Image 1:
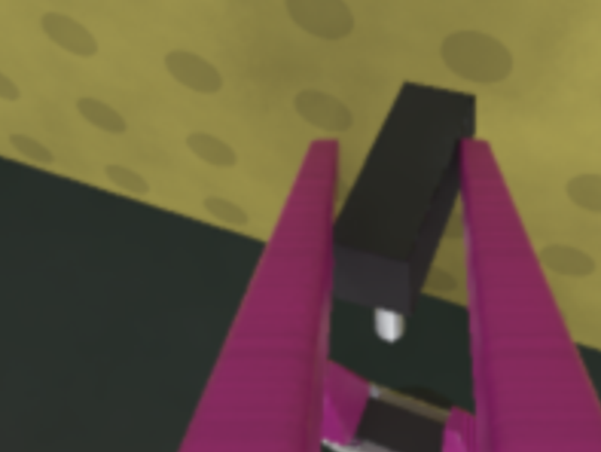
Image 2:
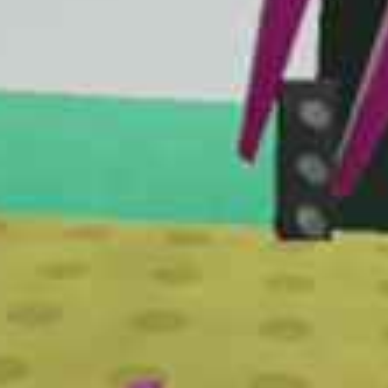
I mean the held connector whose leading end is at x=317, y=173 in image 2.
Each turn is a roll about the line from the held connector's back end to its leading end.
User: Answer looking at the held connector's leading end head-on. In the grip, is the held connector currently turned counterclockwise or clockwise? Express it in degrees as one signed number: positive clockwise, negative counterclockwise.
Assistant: -19
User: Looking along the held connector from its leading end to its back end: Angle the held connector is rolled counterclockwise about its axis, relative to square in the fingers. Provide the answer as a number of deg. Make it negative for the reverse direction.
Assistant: 19
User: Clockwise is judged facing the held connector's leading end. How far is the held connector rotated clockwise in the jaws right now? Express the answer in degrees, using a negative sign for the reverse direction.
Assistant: -19
